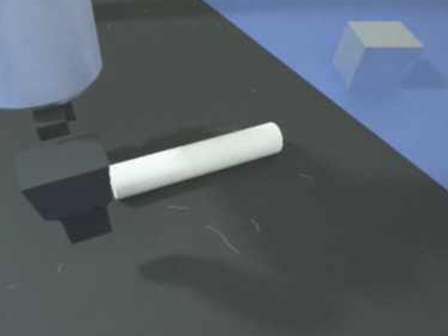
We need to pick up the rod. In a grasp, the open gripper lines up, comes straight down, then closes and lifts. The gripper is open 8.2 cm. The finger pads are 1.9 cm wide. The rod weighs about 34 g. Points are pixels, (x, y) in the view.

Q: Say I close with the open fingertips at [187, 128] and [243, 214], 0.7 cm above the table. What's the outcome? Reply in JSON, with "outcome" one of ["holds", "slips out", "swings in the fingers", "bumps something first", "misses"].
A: {"outcome": "holds"}
